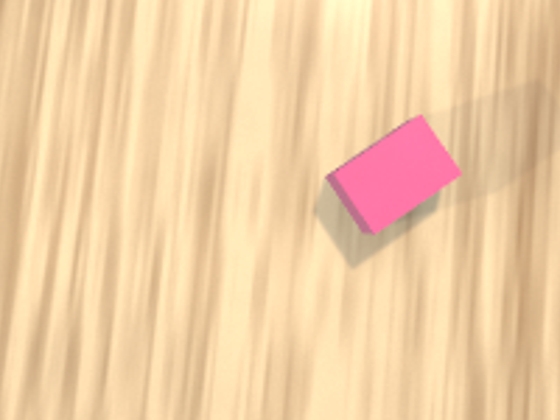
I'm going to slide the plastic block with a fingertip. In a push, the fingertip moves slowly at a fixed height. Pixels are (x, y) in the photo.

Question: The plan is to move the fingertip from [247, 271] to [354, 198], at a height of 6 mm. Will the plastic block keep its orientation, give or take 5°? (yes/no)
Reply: yes
